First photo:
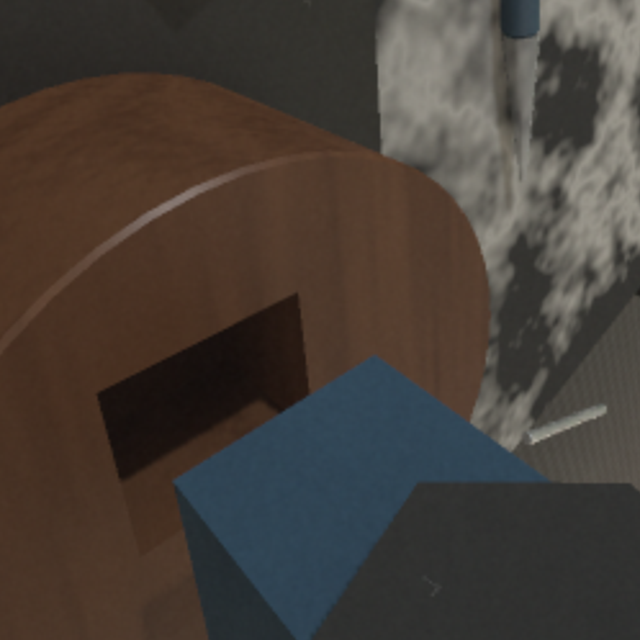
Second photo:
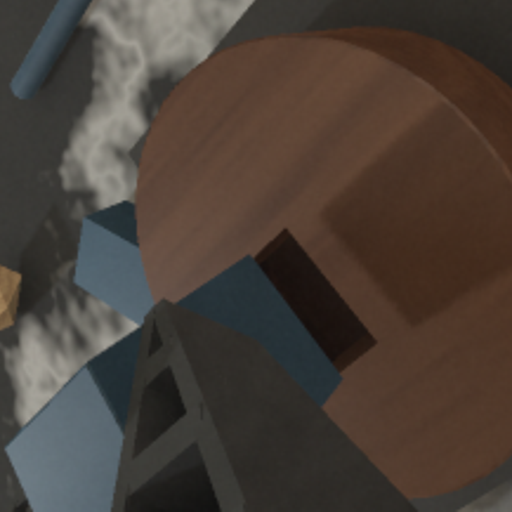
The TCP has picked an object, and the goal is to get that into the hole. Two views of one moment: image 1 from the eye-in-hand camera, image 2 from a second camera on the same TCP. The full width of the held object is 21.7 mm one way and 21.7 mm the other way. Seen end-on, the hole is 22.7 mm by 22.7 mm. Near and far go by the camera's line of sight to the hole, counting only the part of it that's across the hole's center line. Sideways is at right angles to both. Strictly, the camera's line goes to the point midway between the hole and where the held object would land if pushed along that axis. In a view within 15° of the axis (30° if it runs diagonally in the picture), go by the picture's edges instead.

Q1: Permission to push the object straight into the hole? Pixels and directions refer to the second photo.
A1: Yes. It's lined up and straight, so push it straight in.
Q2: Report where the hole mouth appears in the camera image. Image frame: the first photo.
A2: (222, 419)
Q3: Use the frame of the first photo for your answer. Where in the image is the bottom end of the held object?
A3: (294, 492)
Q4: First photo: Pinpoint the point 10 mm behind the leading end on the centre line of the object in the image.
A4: (357, 558)
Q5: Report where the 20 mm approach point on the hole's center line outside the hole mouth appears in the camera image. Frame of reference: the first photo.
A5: (329, 531)
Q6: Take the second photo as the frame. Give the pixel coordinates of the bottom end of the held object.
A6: (254, 347)
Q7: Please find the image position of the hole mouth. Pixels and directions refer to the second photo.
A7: (289, 316)
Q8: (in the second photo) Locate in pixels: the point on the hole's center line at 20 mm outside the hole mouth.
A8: (237, 364)
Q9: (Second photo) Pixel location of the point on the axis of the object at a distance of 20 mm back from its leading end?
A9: (189, 407)
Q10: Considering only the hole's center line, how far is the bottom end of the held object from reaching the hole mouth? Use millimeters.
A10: 14.0 mm
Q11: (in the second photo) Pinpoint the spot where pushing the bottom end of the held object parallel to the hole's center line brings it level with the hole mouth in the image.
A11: (289, 315)
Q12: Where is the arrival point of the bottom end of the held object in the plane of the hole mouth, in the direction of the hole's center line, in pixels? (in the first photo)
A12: (224, 419)
